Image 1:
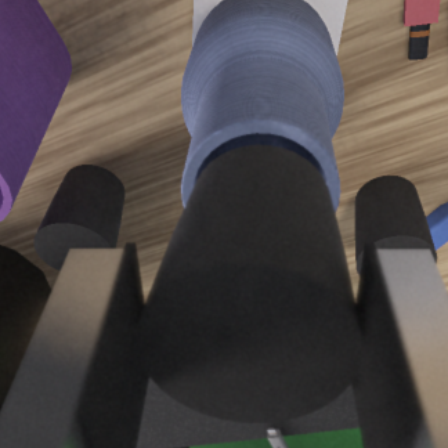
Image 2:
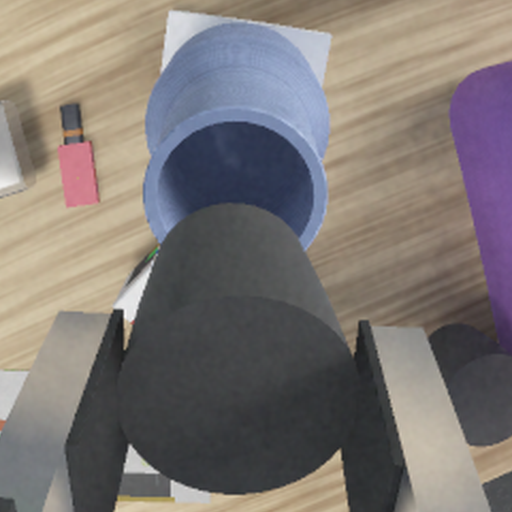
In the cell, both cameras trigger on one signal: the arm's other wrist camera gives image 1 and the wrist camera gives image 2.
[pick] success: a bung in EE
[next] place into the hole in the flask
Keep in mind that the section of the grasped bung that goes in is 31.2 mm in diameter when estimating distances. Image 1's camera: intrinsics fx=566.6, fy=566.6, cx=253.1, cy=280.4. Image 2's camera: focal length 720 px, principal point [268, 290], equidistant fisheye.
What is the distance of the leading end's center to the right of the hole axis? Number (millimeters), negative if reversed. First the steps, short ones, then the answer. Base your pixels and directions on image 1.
Leading end at [261, 209], hole at [260, 196]
Gap along the axis ≈ 19.1 mm
Pushed straight in, it lands at [262, 165]
Its miss has a component of 0.9 px to the right
Scale that way ≈ 4.33 px/mm
Offset = 0.9 / 4.33 = 0.2 mm
Answer: 0.2
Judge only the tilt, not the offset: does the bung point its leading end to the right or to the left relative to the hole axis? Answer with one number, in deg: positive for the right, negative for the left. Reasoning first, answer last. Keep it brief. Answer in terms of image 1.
Leading end at [261, 209]
30 mm back along its center line: [252, 309]
If it were straight, that would be at [259, 309]
The difference has a component of 7.4 px to the left
At about 6.29 px/mm, that's 7.4 / 6.29 = 1.2 mm
Its back end leans asin(1.2 / 30) = 2° that way, so its leading end points to the right
Answer: 2
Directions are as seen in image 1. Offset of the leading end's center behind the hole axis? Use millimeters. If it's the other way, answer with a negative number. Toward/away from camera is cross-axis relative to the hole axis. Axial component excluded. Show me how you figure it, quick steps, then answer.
Image 1: leading end at [261, 209], hole at [260, 196]
Image 2: leading end at [231, 275], hole at [235, 198]
Let g be the gap along the axis, d the offset away from image 1's camera, and s the offset to the right in image 1
s ≈ 0.2 mm
In image 1 it looks 2.6 mm out along the axis: 0.51 g + 0.86 d = 2.6
In image 2 it looks 14.1 mm out along the axis: 0.34 g - 0.94 d - 0.01 s = 14.1
Solving: g = 18.9 mm, d = -8.2 mm
Answer: -8.2
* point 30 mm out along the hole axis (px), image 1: [259, 275]
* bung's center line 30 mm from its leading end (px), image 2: [236, 366]
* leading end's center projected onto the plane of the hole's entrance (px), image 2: [232, 235]
